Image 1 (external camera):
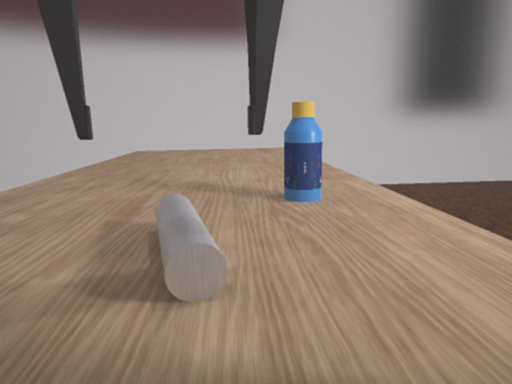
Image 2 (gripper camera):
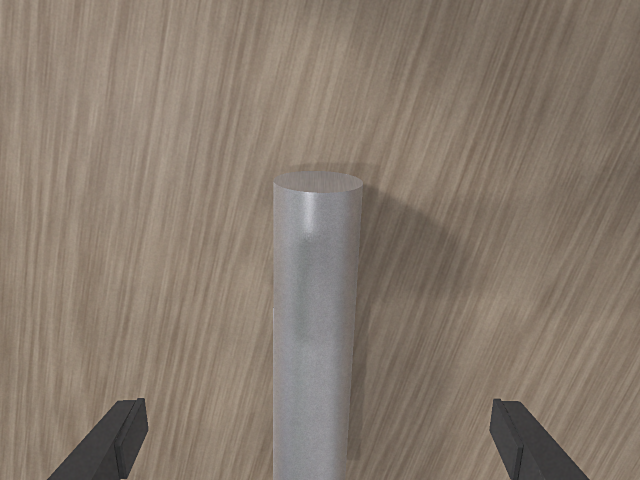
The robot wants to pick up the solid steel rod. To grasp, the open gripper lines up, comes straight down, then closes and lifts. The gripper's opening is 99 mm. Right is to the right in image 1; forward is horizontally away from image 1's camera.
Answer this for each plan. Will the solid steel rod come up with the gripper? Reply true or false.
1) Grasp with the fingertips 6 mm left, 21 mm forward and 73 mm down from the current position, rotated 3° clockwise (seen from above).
true
